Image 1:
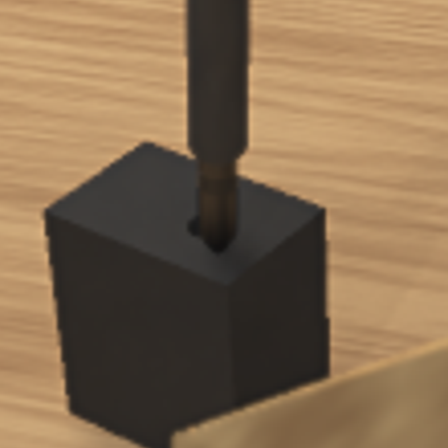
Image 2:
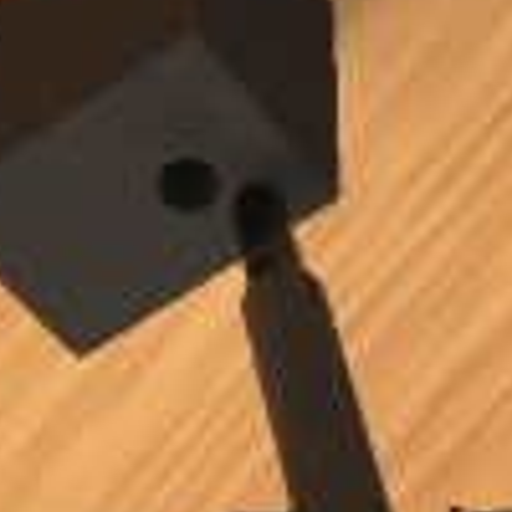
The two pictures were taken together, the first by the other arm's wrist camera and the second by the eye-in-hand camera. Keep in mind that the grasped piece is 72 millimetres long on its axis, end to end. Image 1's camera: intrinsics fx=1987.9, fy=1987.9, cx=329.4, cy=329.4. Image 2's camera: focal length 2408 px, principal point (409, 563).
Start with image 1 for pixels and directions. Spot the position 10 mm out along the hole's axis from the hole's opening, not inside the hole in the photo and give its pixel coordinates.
(204, 155)
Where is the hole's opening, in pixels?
(209, 226)
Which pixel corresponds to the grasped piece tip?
(217, 248)
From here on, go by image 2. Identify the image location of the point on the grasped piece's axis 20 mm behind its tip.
(292, 333)
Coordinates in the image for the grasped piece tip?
(252, 191)
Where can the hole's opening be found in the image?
(188, 185)
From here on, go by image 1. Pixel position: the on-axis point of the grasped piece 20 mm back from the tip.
(217, 116)
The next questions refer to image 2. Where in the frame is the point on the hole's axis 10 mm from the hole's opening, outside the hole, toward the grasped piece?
(184, 256)
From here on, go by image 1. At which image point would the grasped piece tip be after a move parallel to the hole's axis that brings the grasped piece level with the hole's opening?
(217, 250)
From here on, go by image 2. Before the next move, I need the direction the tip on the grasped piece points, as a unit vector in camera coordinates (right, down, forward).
[-0.20, -0.66, 0.73]
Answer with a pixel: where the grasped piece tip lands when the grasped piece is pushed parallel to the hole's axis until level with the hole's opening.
(252, 189)
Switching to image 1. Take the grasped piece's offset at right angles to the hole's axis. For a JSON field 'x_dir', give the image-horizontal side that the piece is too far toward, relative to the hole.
right
